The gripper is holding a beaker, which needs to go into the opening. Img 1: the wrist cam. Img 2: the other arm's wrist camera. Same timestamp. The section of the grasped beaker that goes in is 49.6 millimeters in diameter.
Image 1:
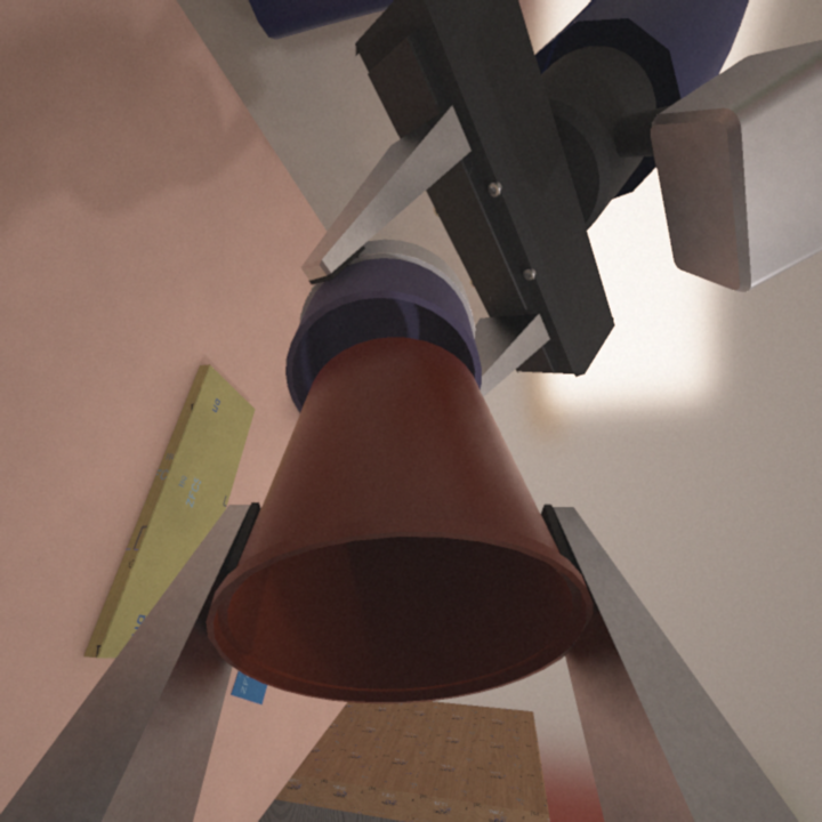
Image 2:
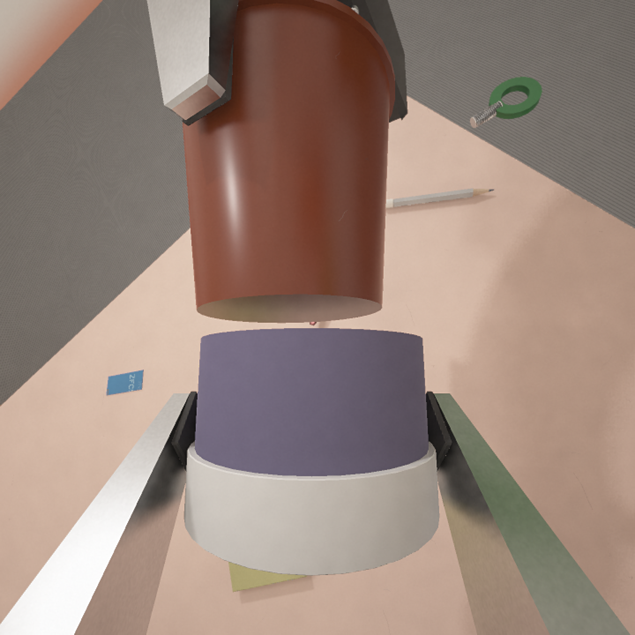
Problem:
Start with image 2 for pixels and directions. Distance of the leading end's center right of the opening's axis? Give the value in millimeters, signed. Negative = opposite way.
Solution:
-5.7
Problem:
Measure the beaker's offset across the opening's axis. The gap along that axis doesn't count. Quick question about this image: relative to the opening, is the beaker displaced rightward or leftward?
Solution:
It's displaced leftward.
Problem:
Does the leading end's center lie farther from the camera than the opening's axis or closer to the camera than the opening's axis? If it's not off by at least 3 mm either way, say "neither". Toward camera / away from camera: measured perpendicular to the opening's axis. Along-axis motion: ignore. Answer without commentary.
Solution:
neither
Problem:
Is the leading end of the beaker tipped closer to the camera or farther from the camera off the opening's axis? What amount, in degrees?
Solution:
farther, 2.0°
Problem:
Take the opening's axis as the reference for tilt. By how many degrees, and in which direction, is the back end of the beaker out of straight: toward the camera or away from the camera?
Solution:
2.0°, toward the camera
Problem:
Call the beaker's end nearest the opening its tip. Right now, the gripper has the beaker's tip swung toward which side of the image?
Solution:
Right
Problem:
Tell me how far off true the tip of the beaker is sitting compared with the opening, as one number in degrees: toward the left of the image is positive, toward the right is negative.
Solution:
-1.5°
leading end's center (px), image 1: [394, 414]
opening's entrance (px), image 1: [384, 385]
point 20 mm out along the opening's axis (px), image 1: [380, 429]
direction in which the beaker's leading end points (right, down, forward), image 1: [-0.04, -0.63, 0.78]
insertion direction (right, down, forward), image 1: [0.01, -0.63, 0.78]
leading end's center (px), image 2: [291, 312]
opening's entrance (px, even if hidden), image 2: [311, 341]
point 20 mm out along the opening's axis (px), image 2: [311, 272]
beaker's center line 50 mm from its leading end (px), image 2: [288, 146]
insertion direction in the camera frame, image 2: [0.00, 0.99, -0.15]
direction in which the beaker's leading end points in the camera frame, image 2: [0.03, 0.99, -0.12]
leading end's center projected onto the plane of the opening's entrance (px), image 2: [291, 341]
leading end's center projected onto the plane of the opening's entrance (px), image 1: [395, 397]
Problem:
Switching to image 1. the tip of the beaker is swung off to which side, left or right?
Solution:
left
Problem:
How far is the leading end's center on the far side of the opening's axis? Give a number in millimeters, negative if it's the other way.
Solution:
4.3
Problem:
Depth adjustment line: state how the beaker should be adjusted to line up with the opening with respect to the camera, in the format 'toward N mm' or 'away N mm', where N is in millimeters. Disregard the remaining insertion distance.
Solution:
toward 4.3 mm
